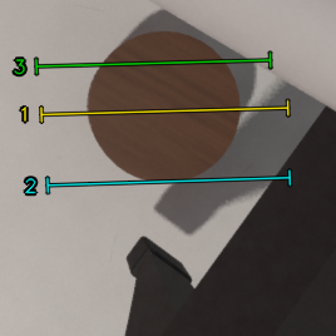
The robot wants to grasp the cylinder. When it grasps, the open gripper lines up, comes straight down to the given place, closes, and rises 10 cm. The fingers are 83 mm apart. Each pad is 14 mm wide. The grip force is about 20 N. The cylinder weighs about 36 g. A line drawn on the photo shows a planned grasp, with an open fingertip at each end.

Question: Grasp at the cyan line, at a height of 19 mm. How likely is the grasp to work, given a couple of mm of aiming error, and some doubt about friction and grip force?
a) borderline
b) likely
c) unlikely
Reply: c
